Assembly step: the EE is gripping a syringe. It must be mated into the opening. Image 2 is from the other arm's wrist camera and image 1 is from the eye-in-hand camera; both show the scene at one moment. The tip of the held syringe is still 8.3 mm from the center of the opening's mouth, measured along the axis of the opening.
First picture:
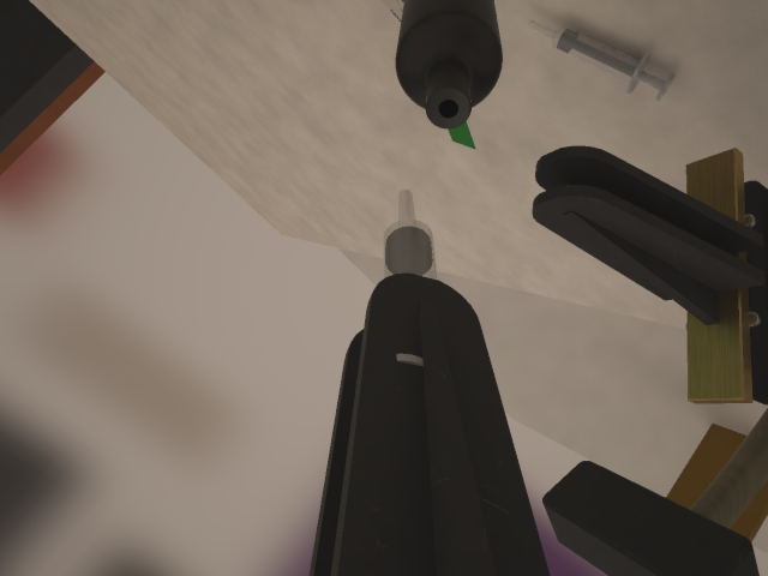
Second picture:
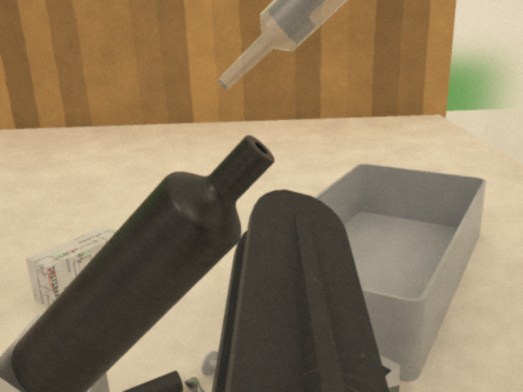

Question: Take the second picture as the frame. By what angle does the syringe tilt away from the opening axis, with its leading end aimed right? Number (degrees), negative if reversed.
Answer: -5
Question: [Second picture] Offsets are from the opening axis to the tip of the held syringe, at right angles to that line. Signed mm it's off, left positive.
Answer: 19 mm
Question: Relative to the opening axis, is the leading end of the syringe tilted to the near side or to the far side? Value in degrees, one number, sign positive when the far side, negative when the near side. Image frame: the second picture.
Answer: 1
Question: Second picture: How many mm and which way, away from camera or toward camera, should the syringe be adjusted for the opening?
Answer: 12 mm away from the camera.
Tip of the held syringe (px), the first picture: (405, 195)
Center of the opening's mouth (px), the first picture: (448, 109)
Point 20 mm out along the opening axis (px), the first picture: (448, 152)
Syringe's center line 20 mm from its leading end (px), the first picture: (408, 242)
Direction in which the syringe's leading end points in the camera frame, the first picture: [0.00, -0.67, 0.74]
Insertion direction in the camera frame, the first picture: [0.08, -0.69, 0.72]
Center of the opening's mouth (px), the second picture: (261, 148)
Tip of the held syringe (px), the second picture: (222, 84)
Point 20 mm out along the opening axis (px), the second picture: (309, 97)
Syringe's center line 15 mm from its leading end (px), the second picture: (265, 43)
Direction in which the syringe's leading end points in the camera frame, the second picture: [-0.73, 0.61, 0.31]
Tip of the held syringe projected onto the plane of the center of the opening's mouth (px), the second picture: (202, 108)
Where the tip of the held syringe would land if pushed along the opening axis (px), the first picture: (407, 177)
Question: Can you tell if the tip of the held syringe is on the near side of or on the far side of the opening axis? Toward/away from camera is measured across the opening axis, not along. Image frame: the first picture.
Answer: Far side
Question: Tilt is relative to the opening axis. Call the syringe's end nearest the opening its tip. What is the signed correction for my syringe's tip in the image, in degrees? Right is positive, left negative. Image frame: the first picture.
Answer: 5°
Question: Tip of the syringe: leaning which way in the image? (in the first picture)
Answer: Left
